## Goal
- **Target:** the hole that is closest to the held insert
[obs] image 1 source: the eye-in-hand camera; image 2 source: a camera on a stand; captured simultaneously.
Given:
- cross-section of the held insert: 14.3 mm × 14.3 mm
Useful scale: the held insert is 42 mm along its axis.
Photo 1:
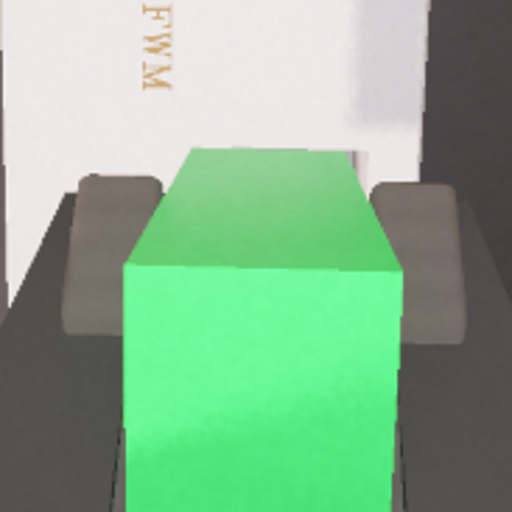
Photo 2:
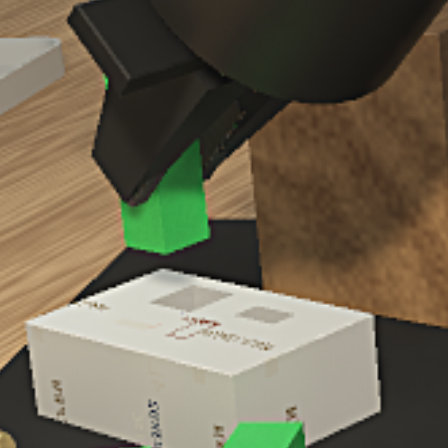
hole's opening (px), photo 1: (298, 215)
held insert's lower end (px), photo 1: (266, 224)
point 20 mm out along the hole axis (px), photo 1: (303, 263)
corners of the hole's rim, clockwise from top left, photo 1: (231, 147), (369, 150), (362, 283), (228, 279)
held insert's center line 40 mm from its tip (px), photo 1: (260, 385)
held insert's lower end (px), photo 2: (167, 241)
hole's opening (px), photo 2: (191, 298)
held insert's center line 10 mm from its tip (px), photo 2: (162, 201)
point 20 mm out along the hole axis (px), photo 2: (182, 217)
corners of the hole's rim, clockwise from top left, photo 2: (148, 302), (192, 284), (234, 294), (189, 312)
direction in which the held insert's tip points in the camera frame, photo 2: [0.12, 0.91, 0.39]
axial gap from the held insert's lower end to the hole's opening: 1.48 cm
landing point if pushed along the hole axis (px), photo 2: (174, 301)
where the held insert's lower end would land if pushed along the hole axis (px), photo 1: (267, 194)
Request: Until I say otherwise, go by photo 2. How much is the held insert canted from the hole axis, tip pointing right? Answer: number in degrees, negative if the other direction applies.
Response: 0.1
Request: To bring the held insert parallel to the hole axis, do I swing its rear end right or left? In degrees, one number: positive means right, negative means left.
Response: 0.1
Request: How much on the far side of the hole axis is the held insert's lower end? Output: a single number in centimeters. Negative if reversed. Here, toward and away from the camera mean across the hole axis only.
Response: -0.05
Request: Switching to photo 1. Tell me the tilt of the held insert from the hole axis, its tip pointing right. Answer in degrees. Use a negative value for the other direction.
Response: 0.1
